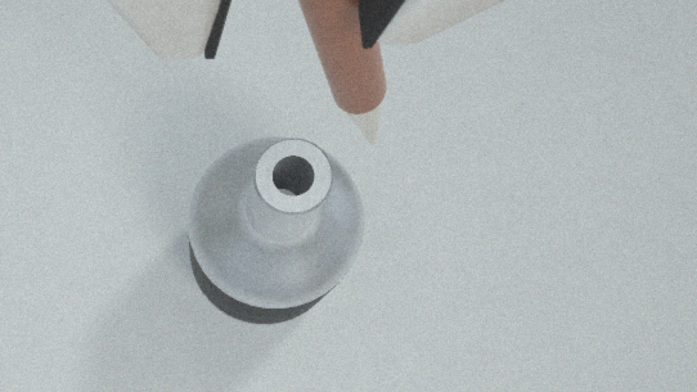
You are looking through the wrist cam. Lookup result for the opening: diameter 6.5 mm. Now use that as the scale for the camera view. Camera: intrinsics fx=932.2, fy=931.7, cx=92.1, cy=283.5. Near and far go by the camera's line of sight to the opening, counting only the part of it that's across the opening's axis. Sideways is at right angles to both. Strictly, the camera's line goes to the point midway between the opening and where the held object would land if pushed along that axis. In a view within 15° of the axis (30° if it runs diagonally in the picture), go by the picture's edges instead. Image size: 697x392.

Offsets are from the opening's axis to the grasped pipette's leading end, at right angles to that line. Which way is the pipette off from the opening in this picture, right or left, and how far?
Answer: Right, 7.9 mm

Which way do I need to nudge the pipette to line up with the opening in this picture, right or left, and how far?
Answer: Left, 7.9 mm

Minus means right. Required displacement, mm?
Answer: 7.9 mm

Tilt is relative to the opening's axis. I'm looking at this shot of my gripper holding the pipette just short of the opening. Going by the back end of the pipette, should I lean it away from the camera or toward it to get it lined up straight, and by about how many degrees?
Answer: Away from the camera, 7°

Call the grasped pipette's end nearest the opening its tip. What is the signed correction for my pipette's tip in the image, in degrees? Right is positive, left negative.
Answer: -12°

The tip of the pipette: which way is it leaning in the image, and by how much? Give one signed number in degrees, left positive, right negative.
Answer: -12°
